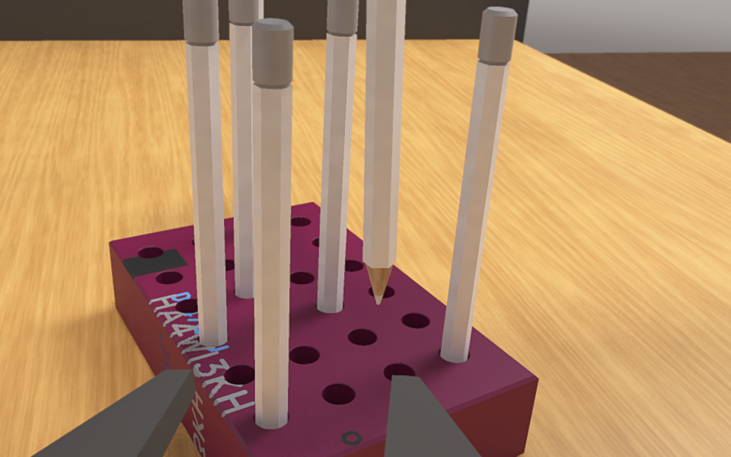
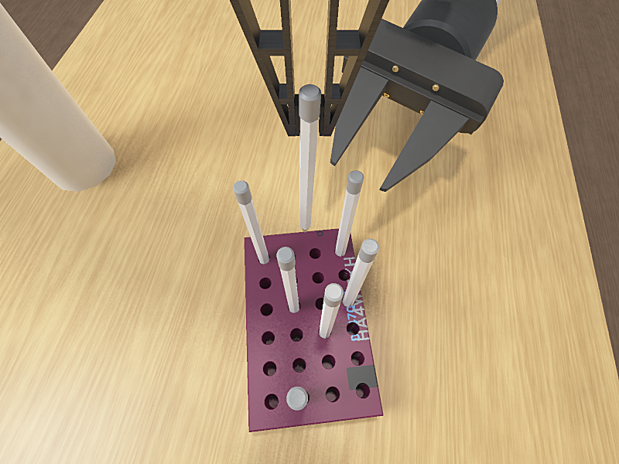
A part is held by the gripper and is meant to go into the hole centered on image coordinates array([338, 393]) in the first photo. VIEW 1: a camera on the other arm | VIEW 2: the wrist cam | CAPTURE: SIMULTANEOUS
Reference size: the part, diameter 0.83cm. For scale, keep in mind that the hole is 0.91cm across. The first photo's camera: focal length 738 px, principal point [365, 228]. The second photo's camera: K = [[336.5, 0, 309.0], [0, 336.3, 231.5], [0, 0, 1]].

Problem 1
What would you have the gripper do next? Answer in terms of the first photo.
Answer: Tilt the part's upper end 3° right, pivoting on its bottom. Shift the part 9.0 mm left. Then guide it straight in.
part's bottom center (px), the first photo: [378, 303]
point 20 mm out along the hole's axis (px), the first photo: [341, 332]
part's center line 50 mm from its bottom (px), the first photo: [383, 112]
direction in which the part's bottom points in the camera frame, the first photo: [-0.02, 0.91, 0.42]
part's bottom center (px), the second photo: [304, 231]
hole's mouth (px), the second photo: [315, 253]
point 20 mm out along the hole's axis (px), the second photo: [315, 242]
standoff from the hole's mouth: 29.6 mm
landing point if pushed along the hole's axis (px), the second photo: [305, 248]
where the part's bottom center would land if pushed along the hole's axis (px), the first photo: [371, 396]

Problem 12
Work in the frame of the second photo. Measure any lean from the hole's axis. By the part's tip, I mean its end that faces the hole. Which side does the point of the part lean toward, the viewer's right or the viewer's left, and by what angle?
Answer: The viewer's left, 2°
